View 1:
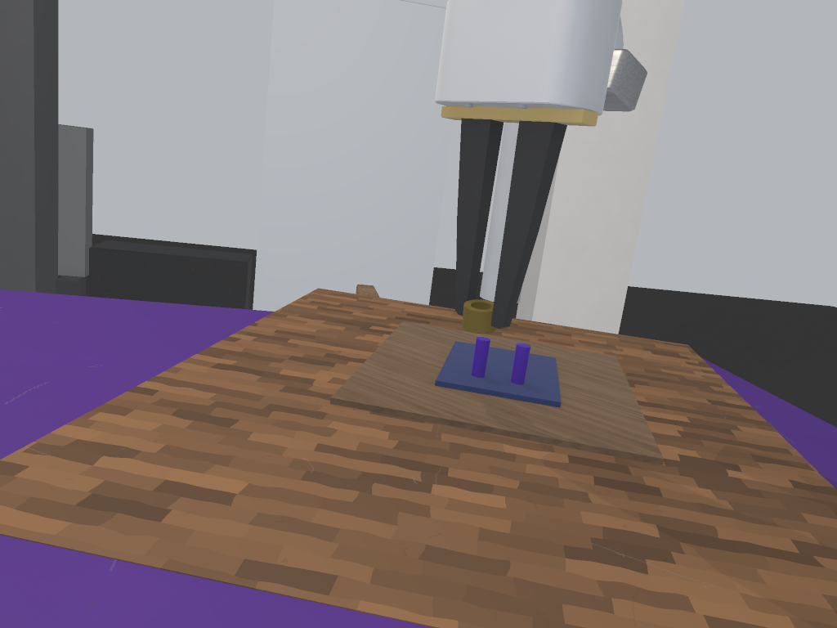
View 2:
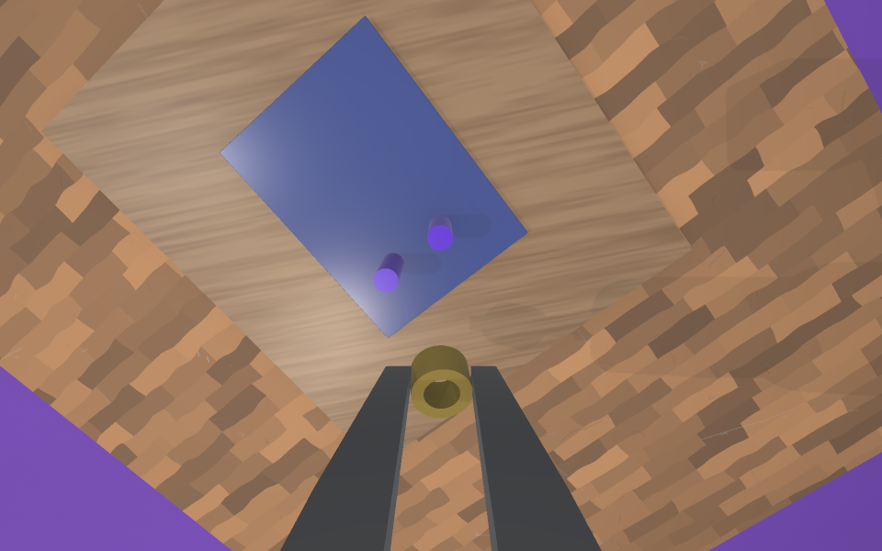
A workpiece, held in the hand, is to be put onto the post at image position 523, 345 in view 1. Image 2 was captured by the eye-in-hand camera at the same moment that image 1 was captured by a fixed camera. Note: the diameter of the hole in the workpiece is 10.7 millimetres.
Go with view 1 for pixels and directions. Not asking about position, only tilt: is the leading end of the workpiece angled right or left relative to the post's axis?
Right
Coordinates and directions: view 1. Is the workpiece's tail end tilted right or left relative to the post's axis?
Left
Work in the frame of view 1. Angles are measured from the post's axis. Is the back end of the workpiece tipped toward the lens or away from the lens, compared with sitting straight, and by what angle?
Toward the lens, 10°
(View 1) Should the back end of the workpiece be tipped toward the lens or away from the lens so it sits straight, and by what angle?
Away from the lens, 10°
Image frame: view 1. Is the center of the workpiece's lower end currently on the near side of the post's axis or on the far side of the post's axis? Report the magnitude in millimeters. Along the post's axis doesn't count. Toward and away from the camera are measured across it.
Near side, 30.1 mm
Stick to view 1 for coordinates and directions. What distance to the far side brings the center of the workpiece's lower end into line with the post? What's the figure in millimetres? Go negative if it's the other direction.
30.1
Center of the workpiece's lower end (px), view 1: x=479, y=327
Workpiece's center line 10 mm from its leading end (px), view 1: x=480, y=309
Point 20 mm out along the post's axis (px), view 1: x=529, y=310
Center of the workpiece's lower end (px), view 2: x=439, y=368
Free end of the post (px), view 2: x=440, y=237
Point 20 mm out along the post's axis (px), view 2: x=440, y=252
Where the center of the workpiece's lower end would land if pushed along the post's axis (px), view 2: x=439, y=349
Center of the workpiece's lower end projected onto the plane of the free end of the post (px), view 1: x=475, y=351
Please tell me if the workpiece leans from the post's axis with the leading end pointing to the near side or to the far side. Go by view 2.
Near side
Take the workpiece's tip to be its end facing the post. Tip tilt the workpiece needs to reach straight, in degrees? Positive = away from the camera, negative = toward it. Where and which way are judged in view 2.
+9°
